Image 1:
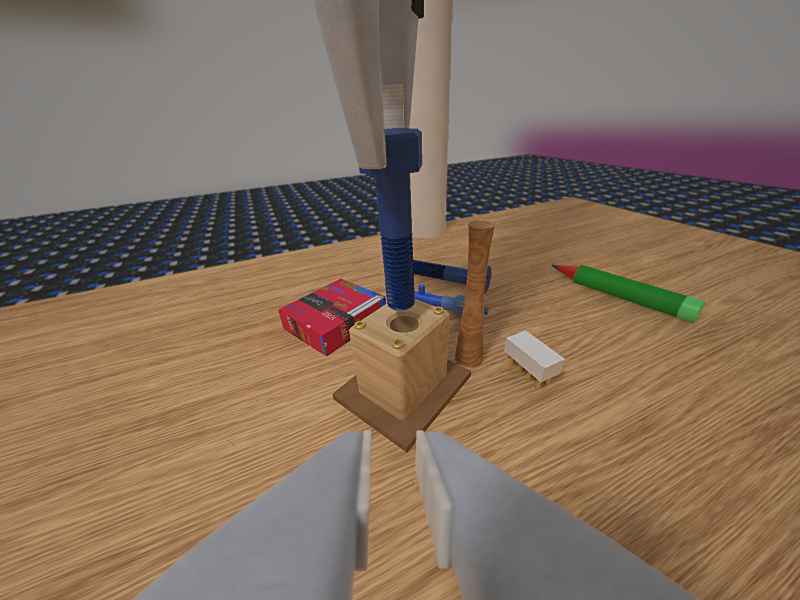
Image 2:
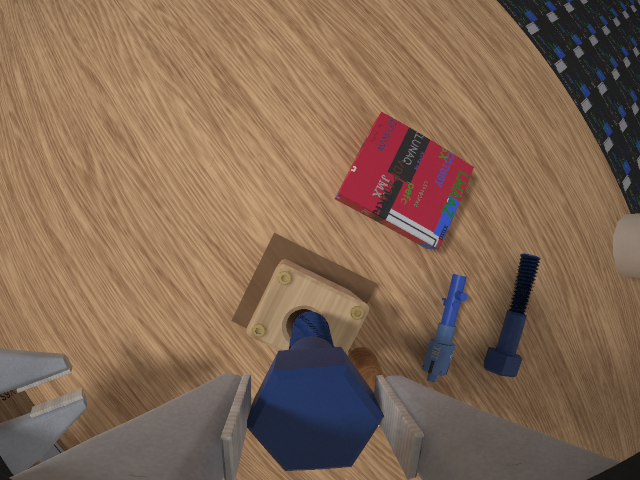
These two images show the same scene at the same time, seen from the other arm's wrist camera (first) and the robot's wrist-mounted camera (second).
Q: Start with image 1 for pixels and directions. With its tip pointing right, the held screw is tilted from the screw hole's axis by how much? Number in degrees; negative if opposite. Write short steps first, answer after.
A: Tip at (400,303)
50 mm back along its center line: (395,215)
If it were straight, that would be at (396,213)
The difference has a component of 1.5 px left
At about 2.13 px/mm, that's 1.5 / 2.13 = 0.7 mm
Its tail end leans asin(0.7 / 50) = 1° that way, so its tip points right
Answer: 1
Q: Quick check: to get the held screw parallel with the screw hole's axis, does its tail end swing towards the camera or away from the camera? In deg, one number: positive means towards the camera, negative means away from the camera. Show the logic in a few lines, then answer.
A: If it were straight, the held screw would be seen about 58° from end-on
It's seen about 56° from end-on
Its tail end leans 58 - 56 = 2° towards the camera, so its tip points away from the camera
Answer: -2
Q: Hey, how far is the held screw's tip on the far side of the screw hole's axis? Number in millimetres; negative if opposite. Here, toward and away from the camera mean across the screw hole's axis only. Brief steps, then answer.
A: Image 1: tip at (400,303), screw hole at (404,321)
Image 2: tip at (310,328), screw hole at (304,327)
Let g be the gap along the axis, d the offset away from image 1's camera, and s the offset to the right in image 1
s ≈ -1.3 mm
In image 1 it looks 10.2 mm out along the axis: 0.81 g + 0.58 d = 10.2
In image 2 it looks 2.8 mm across the axis (right is positive): 0.99 d + 0.11 s = 2.8
Solving: g = 10.5 mm, d = 3.0 mm
Answer: 3.0
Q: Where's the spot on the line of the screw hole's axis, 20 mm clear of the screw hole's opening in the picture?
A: (402,290)
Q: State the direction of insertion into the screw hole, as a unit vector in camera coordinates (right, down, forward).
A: [0.04, 0.85, 0.52]
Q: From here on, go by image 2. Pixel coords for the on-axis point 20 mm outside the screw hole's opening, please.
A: (305,338)
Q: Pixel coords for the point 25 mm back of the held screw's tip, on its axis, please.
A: (311,344)
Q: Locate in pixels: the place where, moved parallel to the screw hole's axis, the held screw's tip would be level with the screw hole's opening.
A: (309,323)
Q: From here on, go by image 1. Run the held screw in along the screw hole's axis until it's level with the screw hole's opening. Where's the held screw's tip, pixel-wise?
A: (401,318)
